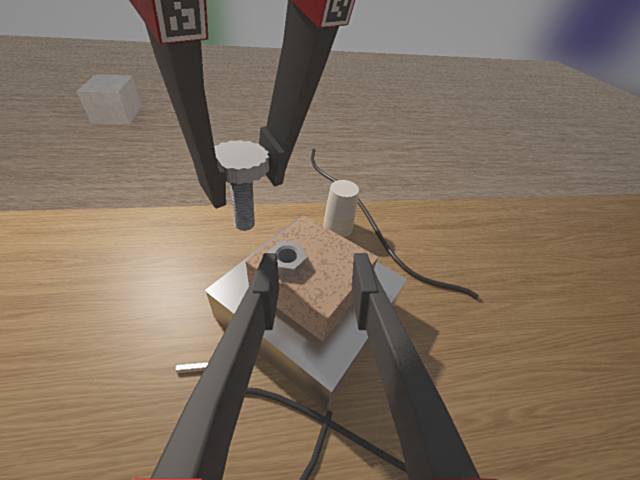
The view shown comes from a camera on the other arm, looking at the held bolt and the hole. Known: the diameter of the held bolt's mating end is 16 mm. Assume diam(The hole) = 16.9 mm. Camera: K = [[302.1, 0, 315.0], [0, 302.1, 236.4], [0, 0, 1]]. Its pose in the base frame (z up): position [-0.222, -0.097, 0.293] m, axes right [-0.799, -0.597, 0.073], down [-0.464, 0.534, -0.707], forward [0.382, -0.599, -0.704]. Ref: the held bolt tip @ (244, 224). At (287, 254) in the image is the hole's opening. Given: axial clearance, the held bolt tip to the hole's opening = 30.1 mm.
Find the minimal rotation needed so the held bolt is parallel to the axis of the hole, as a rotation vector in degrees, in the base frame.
[-2, 0, 0]
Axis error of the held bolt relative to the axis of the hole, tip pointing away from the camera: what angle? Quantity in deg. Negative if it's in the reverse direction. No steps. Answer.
-2
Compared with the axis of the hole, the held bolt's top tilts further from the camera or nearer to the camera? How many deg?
Further, 2°
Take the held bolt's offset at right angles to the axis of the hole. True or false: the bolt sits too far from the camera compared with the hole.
True
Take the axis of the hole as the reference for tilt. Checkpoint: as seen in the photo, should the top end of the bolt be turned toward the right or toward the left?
left
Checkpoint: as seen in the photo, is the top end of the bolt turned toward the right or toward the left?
right
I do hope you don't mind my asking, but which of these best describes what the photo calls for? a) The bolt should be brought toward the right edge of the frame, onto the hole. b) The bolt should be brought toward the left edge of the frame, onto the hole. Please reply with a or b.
a
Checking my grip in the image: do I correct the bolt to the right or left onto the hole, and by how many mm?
Right, 33.4 mm
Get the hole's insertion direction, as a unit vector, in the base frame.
[0.00, 0.00, -1.00]
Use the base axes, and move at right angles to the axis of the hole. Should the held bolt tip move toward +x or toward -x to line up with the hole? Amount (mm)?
-x, 28.5 mm
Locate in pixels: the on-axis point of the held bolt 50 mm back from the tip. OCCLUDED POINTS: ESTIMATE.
(240, 169)
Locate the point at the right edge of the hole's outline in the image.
(297, 253)
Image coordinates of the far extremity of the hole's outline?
(286, 246)
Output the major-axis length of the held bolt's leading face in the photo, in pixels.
19 px
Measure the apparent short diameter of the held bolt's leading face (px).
12 px
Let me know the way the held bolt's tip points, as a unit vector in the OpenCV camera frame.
[-0.10, 0.73, 0.68]
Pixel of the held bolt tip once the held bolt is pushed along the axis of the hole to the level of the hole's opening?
(248, 250)
